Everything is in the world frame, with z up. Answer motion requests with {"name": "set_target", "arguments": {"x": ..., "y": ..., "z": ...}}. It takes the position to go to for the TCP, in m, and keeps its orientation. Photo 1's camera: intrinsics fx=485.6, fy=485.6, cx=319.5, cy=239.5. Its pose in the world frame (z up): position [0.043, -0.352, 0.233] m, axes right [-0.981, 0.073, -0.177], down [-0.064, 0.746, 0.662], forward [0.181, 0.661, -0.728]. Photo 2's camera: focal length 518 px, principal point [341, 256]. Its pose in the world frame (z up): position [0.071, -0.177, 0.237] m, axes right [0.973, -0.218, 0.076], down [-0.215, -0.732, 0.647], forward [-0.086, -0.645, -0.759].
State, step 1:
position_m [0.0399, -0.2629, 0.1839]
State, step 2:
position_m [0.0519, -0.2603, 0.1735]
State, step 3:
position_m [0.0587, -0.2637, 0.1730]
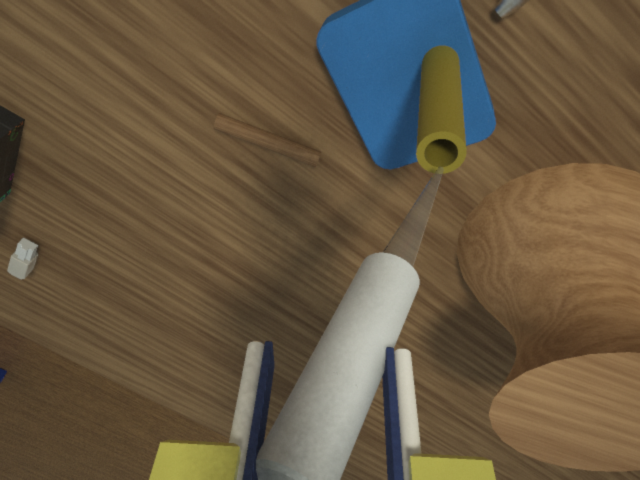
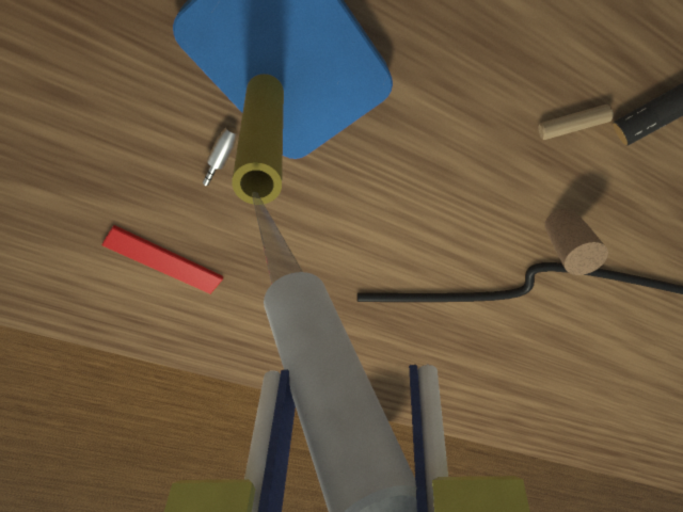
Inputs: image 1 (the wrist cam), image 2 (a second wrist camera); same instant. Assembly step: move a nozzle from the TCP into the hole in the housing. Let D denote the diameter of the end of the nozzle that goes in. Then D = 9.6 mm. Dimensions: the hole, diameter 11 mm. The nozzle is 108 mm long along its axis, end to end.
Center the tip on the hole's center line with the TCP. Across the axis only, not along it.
{"name": "set_target", "arguments": {"x": 0.0587, "y": -0.2649, "z": 0.1730}}
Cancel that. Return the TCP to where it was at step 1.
{"name": "set_target", "arguments": {"x": 0.0399, "y": -0.2629, "z": 0.1839}}
